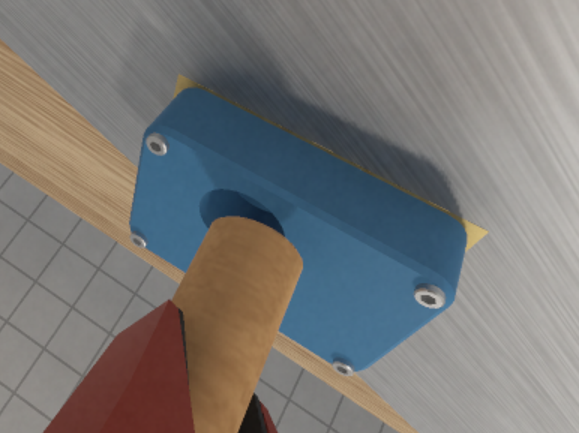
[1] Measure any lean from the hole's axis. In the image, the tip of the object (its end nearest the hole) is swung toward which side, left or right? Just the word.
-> left
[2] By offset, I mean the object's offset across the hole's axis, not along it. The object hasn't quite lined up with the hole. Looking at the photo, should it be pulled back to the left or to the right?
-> It should be pulled back to the left.
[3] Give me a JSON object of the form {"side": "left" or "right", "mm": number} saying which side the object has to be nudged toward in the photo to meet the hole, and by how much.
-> {"side": "left", "mm": 5.8}
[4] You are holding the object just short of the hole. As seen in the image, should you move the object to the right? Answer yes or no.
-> No
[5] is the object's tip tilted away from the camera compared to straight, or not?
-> no
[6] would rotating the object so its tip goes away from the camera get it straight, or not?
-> yes
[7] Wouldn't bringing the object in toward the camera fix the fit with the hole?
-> No
